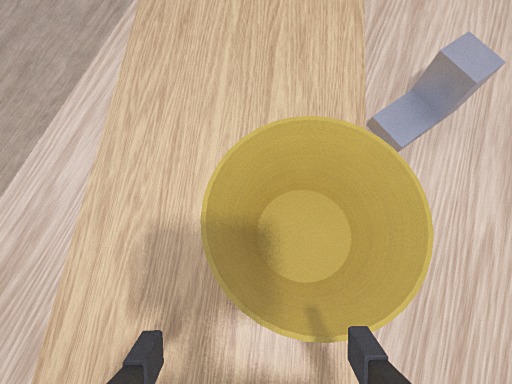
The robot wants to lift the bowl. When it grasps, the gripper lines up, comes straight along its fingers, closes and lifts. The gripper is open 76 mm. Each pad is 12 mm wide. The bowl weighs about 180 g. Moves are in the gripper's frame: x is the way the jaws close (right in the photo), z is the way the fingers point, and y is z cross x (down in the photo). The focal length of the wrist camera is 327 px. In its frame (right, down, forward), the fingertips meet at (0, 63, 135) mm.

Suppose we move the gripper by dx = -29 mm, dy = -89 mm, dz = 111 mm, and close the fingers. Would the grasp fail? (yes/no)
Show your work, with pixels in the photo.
Open fingertips: (159, 142) and (264, 140)
Their height above the table: 73 mm
Way in: clear.
Between the pads: nothing. They close 7 mm short of it.
Answer: yes

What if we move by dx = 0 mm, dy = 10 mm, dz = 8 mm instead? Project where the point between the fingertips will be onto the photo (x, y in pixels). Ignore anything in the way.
(255, 357)

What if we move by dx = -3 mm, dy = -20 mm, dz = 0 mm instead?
(247, 300)
